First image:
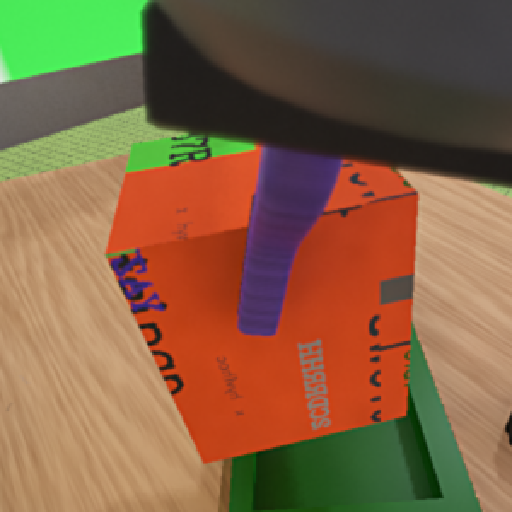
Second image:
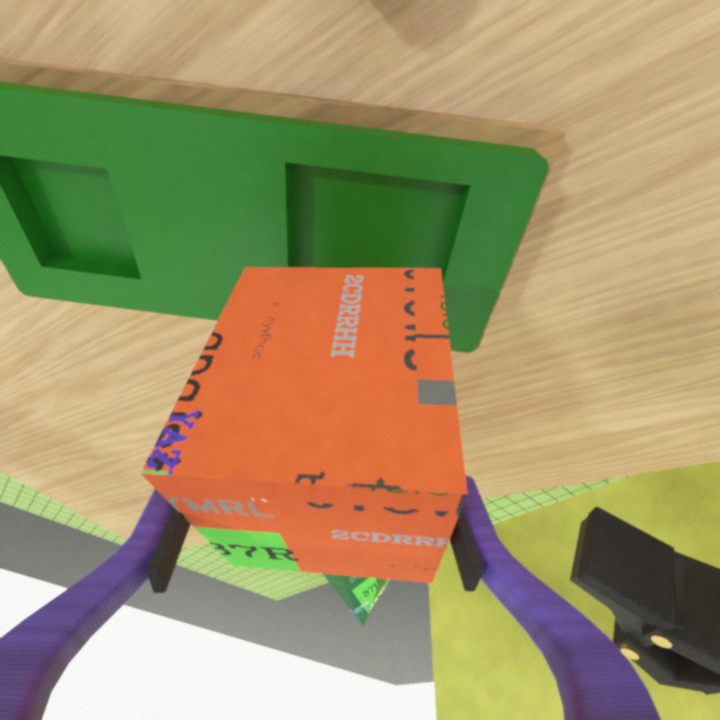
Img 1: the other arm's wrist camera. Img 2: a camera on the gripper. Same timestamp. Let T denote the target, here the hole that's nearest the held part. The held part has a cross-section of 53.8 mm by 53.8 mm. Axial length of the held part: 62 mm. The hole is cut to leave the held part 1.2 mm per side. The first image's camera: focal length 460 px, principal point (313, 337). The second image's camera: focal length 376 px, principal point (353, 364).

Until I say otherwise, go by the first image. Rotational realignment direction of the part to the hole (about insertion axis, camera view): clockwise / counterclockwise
clockwise
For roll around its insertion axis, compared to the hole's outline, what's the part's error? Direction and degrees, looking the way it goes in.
Counterclockwise 8°
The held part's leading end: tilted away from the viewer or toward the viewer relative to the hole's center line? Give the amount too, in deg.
Away, 1°
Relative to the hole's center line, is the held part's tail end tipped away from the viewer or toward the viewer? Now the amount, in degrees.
Toward, 1°
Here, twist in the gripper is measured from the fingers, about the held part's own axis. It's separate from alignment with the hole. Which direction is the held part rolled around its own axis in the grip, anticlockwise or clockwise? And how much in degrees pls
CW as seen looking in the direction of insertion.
Anticlockwise, 8°
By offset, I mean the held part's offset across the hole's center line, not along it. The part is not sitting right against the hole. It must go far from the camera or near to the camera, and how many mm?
Near to the camera, by 1.8 mm.
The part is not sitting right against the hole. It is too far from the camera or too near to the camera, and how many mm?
Too far from the camera, by 1.8 mm.
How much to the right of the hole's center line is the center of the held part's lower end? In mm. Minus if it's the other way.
-15.6
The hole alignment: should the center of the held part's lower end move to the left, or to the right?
Right
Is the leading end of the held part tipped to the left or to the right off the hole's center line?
Right
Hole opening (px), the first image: (338, 426)
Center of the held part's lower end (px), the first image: (289, 367)
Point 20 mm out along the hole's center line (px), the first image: (340, 386)
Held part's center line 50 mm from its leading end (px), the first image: (260, 216)
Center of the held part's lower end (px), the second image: (346, 339)
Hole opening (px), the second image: (366, 260)
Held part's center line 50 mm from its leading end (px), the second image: (325, 485)
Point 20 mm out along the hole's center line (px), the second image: (362, 289)
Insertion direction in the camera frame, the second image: [0.09, -0.66, 0.75]
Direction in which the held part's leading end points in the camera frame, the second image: [0.09, -0.73, 0.67]
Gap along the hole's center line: 26.2 mm
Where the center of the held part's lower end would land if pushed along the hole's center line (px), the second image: (354, 297)
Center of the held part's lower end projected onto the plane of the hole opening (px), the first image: (291, 422)
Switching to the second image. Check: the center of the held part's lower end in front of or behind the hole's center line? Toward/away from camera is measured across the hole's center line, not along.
Behind
